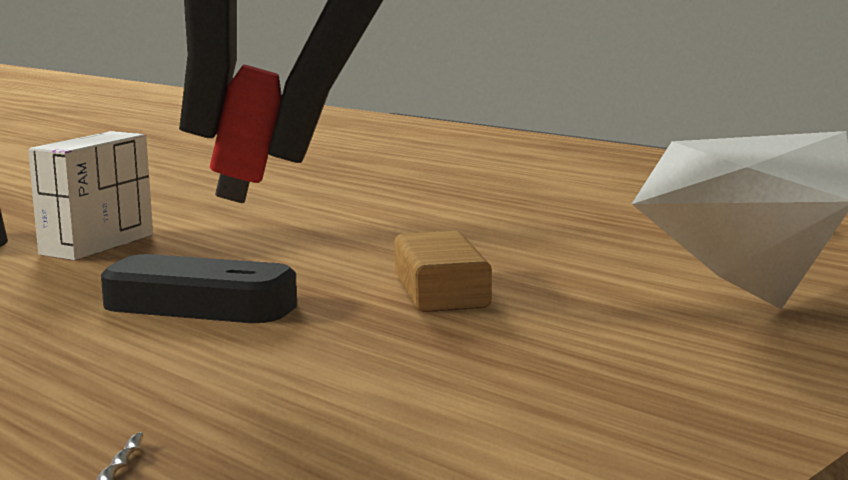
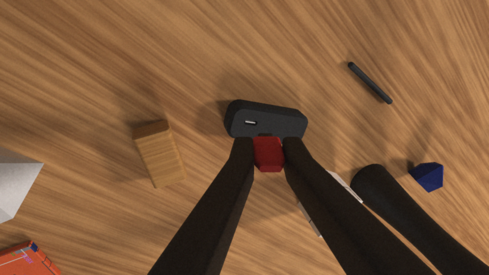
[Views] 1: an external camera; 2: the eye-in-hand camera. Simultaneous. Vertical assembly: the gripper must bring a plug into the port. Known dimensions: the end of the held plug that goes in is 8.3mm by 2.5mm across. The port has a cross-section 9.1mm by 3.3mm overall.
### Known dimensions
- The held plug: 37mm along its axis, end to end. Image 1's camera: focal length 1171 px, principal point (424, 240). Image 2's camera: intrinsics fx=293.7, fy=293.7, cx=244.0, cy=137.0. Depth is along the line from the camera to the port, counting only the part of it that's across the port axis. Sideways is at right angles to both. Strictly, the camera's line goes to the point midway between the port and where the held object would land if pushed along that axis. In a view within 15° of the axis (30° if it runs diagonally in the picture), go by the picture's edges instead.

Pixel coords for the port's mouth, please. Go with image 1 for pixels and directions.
(241, 271)
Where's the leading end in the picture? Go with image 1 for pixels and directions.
(229, 199)
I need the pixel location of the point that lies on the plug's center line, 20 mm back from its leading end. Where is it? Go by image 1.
(246, 129)
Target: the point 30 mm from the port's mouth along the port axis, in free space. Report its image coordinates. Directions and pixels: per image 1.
(235, 165)
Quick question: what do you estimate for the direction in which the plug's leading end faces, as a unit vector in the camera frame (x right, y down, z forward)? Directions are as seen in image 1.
[-0.27, 0.91, 0.32]
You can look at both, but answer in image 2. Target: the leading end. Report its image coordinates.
(265, 135)
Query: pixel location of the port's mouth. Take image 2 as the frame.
(250, 122)
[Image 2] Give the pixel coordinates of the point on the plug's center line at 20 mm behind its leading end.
(267, 151)
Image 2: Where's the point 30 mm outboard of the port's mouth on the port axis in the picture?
(268, 147)
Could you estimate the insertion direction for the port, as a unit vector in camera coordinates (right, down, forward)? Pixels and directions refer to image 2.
[-0.29, -0.47, 0.83]
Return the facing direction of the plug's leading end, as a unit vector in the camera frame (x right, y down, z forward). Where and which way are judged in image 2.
[0.00, -0.42, 0.91]
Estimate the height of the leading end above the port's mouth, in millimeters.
21
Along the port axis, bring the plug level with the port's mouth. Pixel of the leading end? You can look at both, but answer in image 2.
(253, 118)
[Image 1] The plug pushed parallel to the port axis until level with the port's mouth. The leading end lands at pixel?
(233, 274)
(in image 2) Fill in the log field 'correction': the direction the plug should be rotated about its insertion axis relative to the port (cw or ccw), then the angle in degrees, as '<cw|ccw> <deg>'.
cw 15.7
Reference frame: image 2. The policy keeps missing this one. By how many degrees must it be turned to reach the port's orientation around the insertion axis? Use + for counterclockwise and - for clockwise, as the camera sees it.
-15.7°
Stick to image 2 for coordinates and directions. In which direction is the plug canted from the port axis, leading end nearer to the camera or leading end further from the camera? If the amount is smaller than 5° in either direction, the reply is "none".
further
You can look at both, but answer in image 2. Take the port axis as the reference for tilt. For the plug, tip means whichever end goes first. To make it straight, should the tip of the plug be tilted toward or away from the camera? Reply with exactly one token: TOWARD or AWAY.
TOWARD
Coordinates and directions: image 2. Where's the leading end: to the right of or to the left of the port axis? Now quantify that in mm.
3 mm right
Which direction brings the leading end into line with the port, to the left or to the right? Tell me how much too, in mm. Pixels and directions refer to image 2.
3 mm left
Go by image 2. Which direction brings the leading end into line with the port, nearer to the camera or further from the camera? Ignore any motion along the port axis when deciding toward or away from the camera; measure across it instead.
further
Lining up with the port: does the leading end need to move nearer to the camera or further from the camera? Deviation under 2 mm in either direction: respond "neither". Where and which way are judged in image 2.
neither
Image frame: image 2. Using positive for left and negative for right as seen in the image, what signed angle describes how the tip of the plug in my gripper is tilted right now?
-11.3°
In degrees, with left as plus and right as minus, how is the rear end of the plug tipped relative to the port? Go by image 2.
+11.3°
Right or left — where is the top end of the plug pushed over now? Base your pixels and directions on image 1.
It is pushed over to the right.
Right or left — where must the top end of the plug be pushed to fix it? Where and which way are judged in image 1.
It must be pushed to the left.
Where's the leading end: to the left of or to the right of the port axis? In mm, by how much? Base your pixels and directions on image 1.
2 mm left
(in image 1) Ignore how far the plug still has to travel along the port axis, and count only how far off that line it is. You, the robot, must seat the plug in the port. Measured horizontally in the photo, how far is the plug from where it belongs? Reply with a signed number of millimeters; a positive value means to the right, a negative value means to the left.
-2 mm
